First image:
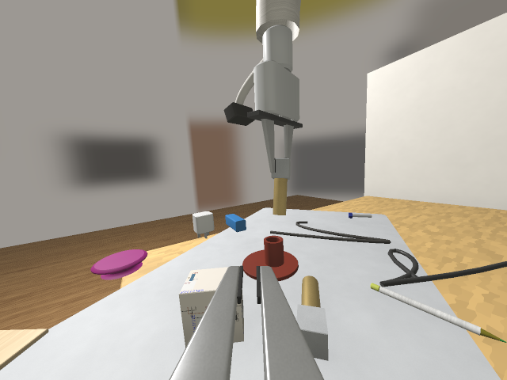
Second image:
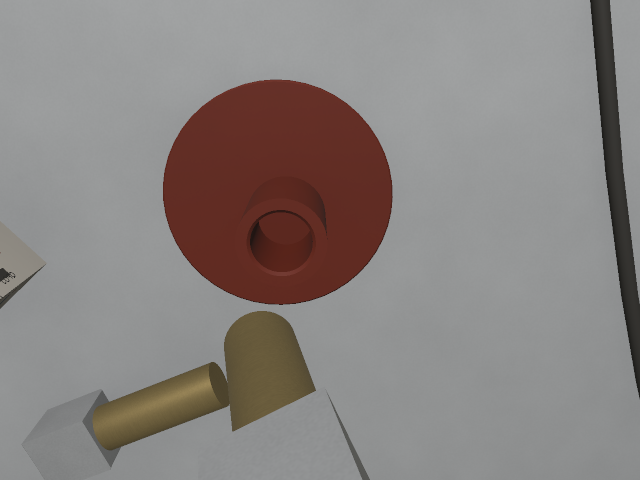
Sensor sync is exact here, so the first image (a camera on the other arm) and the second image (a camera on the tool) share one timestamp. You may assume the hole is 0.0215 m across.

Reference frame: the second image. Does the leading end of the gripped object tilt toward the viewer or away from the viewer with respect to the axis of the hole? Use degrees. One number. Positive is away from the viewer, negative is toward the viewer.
+3
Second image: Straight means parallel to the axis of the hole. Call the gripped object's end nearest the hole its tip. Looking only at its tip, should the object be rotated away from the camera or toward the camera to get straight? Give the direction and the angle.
Toward the camera, 3°
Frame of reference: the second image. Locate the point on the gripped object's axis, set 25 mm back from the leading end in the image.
[270, 389]
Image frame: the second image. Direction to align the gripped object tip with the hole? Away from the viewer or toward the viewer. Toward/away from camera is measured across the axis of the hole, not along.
toward
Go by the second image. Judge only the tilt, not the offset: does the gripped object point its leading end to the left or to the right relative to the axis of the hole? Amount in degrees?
10° left
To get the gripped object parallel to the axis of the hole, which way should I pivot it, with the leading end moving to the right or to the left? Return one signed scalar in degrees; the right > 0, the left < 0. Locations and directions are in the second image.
+10
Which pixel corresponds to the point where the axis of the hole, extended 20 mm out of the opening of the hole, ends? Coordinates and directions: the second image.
[277, 262]
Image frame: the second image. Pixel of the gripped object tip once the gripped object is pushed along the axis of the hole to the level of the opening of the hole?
[271, 286]
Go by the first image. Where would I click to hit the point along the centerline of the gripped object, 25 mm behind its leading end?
[280, 198]
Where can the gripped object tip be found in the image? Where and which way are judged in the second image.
[260, 344]
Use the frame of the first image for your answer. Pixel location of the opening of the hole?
[273, 239]
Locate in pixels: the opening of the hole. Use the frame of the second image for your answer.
[281, 243]
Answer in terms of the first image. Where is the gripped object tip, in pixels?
[279, 214]
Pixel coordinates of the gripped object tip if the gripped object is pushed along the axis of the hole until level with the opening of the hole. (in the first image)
[280, 242]
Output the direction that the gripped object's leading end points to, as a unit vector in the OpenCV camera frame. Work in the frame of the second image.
[-0.19, -0.27, 0.94]
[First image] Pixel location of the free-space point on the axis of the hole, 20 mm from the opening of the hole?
[272, 227]
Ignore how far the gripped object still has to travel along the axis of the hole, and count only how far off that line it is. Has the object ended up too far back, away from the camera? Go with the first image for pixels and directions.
No
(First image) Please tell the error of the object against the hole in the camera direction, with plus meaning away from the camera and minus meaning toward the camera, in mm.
-12 mm
